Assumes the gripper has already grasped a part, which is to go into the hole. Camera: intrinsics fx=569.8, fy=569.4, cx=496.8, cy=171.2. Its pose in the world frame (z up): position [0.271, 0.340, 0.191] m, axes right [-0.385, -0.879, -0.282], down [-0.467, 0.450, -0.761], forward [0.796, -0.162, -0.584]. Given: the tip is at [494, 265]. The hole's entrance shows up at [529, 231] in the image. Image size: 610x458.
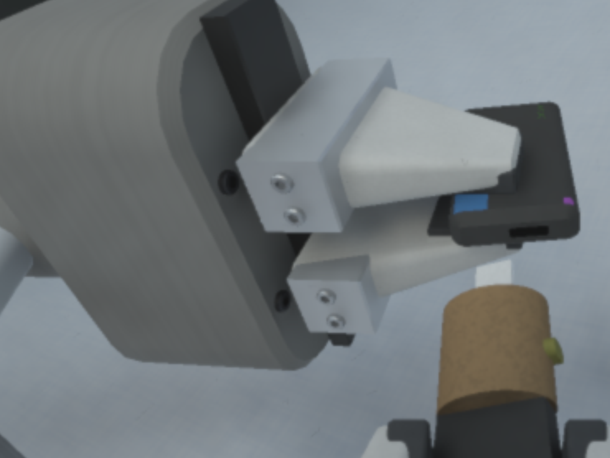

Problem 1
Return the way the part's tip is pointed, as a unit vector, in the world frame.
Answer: [0.91, -0.41, 0.09]
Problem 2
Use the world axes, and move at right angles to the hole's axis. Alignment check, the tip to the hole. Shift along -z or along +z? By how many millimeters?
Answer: 1.0 mm -z
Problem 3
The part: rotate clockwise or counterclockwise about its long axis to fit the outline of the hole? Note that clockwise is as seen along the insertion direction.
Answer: clockwise
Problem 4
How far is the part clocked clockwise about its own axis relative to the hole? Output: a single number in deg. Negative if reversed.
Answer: -15.0
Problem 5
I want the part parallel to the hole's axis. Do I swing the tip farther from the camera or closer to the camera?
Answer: farther
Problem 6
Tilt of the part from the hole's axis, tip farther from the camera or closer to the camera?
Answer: closer
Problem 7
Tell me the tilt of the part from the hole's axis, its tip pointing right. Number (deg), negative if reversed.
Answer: -0.4
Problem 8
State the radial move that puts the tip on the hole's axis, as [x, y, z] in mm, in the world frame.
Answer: [-2.8, -6.5, -1.0]
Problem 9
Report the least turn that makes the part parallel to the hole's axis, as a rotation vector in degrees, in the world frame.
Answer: [3, 8, 2]
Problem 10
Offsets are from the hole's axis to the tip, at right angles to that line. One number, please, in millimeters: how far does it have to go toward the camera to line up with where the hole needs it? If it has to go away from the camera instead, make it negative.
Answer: +0.8 mm
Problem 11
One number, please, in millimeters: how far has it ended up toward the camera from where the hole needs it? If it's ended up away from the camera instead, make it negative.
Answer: -0.8 mm
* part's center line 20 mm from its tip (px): [495, 360]
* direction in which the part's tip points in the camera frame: [-0.01, -0.68, 0.73]
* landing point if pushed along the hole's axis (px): [495, 235]
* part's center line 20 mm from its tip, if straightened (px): [494, 350]
